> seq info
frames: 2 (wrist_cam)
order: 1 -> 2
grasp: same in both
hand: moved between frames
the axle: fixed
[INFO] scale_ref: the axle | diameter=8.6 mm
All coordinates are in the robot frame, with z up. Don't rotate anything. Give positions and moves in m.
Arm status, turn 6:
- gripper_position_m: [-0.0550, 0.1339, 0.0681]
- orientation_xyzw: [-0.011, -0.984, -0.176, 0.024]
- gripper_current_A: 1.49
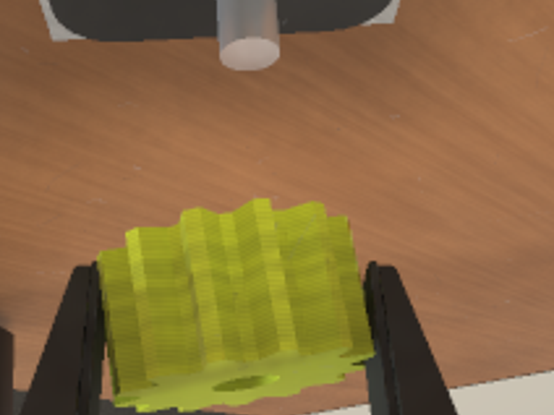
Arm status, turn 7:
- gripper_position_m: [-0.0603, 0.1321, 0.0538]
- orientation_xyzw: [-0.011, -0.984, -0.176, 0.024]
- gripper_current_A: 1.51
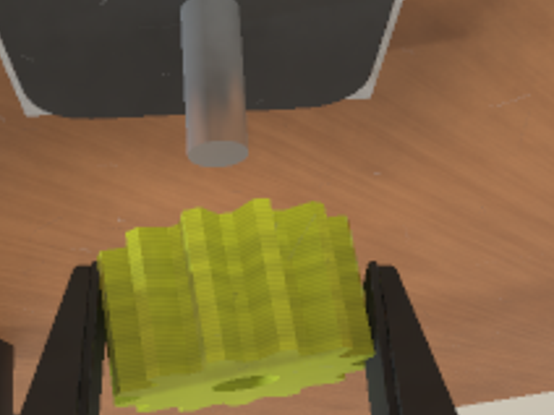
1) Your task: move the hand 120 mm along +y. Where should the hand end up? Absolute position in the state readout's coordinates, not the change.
[-0.0603, 0.2521, 0.0538]
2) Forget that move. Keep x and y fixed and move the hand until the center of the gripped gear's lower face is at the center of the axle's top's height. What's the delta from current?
[0.0000, 0.0000, -0.0144]
